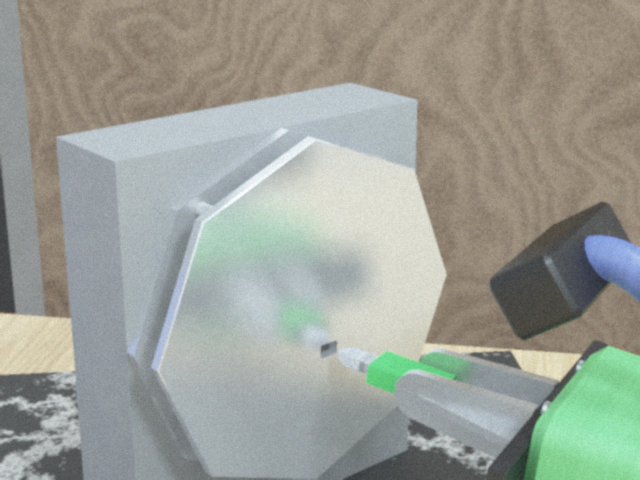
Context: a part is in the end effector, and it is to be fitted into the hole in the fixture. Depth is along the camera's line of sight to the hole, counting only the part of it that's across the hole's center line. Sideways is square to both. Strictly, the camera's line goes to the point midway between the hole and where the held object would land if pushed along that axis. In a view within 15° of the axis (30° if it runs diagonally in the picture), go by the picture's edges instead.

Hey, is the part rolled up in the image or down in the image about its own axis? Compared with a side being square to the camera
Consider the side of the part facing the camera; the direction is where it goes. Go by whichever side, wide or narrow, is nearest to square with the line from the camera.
Down
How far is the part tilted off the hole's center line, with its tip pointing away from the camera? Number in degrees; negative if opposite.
-20
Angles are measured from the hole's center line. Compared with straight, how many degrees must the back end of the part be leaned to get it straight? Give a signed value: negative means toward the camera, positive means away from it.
-20°
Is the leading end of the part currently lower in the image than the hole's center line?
No
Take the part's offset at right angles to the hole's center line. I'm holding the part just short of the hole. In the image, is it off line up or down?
up
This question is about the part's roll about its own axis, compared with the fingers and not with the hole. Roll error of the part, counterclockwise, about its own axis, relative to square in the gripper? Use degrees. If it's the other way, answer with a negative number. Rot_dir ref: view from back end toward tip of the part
-4
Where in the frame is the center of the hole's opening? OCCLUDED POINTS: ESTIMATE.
[329, 349]
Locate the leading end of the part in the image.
[340, 353]
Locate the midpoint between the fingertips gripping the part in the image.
[409, 376]
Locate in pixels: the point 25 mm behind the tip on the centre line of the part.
[398, 374]
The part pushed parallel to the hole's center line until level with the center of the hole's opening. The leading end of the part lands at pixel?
[331, 348]
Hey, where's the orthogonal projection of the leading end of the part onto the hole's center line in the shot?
[337, 353]
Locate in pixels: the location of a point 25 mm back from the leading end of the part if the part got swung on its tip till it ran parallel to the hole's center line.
[384, 376]
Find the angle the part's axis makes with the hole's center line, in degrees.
21°
